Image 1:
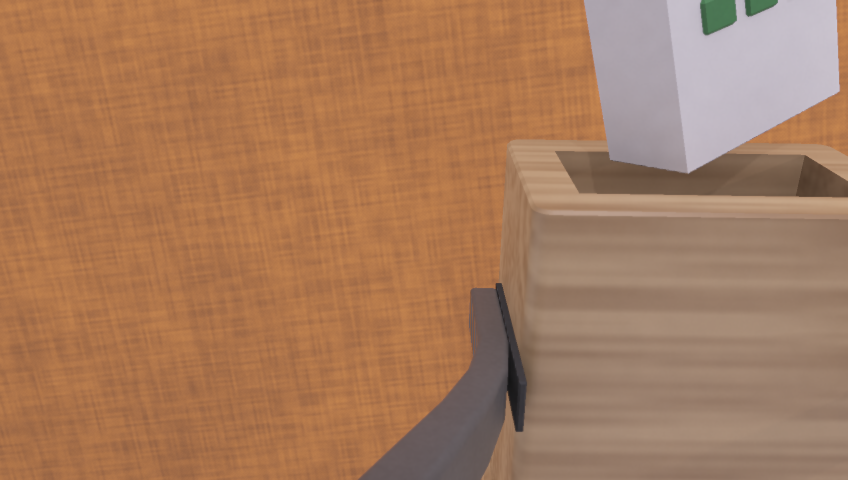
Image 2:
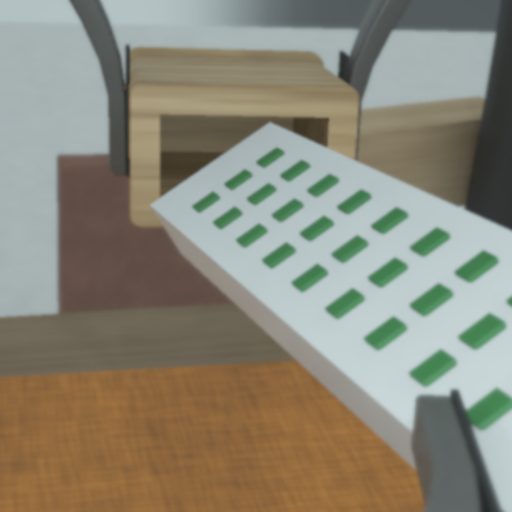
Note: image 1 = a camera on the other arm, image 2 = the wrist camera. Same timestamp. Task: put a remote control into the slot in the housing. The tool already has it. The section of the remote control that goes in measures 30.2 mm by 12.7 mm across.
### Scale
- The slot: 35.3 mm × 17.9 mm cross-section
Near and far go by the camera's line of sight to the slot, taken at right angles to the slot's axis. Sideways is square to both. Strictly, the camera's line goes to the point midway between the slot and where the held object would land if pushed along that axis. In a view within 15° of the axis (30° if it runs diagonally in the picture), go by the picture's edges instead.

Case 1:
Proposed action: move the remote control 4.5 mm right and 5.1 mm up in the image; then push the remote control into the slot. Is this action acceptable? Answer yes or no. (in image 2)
No. Tilt the remote control's tail end 15.3° left, pivoting on its tip. Roll it 32.0° clockwise, as seen from its tail end. Then make that move, and slide it straight in.
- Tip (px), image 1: (725, 126)
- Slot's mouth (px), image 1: (701, 172)
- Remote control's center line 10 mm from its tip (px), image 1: (718, 52)
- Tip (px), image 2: (225, 188)
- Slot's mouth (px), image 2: (244, 158)
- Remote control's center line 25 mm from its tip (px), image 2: (270, 218)
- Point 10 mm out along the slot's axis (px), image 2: (248, 168)
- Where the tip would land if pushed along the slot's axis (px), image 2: (223, 183)
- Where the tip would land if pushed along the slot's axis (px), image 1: (719, 161)
